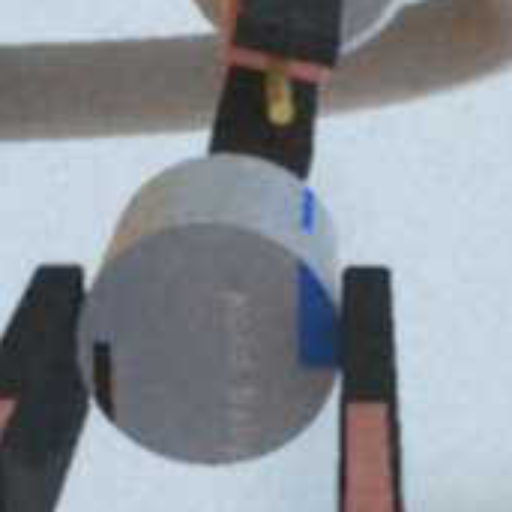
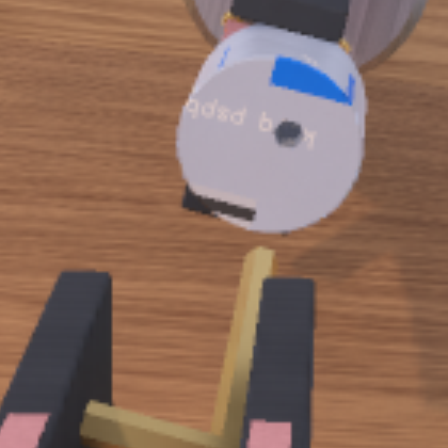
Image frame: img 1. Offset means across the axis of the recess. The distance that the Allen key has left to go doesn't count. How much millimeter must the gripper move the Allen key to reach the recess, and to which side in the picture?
1.4 mm to the left
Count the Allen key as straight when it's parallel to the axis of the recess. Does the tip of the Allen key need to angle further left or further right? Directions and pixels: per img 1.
Further left
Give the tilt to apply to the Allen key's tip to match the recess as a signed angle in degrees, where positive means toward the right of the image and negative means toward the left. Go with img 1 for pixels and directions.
-4.6°
